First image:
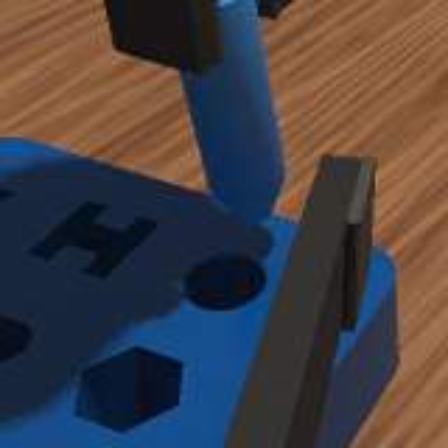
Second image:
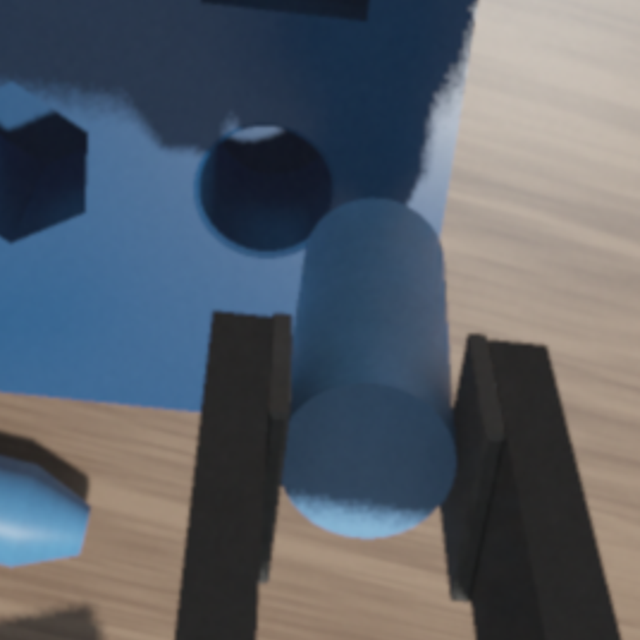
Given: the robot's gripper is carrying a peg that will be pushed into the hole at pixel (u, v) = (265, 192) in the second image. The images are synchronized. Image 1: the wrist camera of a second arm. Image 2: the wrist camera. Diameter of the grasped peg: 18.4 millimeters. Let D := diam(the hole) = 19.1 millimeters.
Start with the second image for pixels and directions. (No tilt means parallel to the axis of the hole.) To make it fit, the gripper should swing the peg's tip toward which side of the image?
Left
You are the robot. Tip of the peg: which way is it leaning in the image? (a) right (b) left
a
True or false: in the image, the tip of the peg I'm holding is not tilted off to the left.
True
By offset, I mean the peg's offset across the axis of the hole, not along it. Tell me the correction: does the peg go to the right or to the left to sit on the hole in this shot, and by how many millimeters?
To the left, 15 millimeters
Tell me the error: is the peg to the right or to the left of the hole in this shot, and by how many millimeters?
To the right, 15 millimeters
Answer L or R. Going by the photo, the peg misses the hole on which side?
R
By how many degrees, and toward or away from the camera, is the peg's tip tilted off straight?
2 degrees, away from the camera.
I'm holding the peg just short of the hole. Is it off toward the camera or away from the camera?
It's off away from the camera.
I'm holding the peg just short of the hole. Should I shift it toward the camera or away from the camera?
I should shift it toward the camera.
